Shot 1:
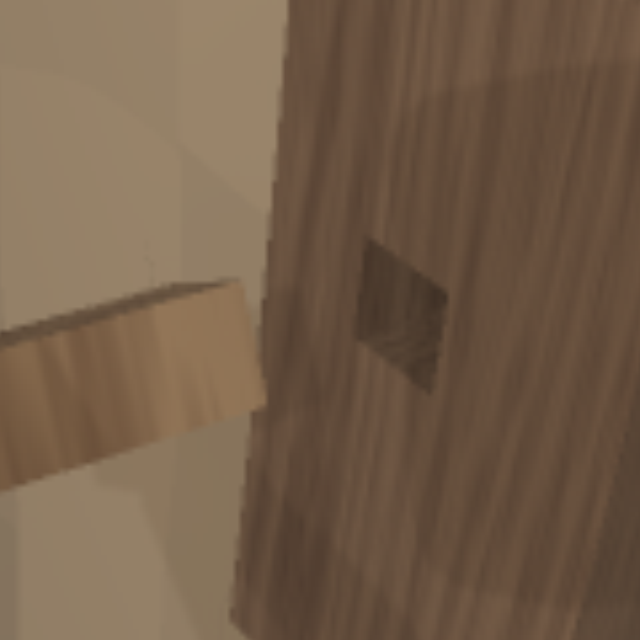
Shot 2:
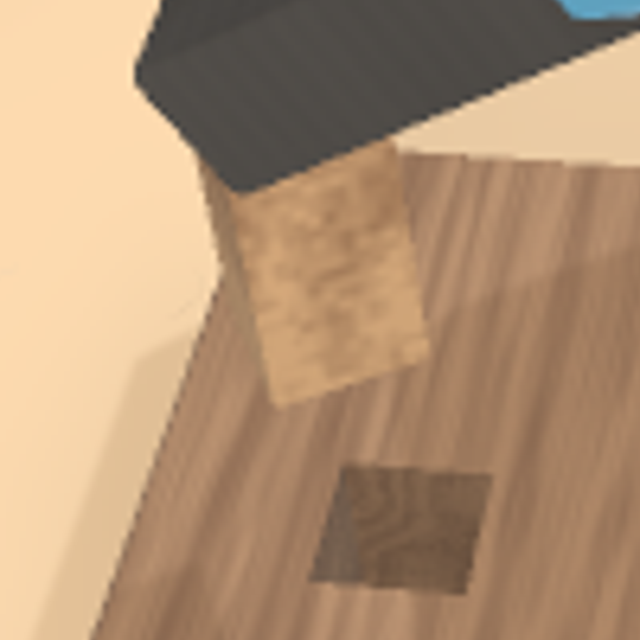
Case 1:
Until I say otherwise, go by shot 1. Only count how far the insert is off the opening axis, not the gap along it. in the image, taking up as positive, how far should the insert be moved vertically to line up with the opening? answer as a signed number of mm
-4 mm
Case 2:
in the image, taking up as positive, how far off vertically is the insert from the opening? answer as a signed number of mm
+4 mm
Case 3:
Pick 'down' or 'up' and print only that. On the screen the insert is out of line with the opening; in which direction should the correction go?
down
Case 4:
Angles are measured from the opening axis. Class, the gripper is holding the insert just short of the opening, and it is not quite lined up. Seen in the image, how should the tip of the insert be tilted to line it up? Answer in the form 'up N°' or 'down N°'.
up 3°
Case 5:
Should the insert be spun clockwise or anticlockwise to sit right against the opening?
clockwise
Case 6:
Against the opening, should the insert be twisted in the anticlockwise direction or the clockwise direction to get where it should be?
clockwise
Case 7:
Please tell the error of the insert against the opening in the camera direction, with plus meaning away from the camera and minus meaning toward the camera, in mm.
+2 mm
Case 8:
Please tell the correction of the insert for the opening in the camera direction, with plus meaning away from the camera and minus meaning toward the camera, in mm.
-2 mm
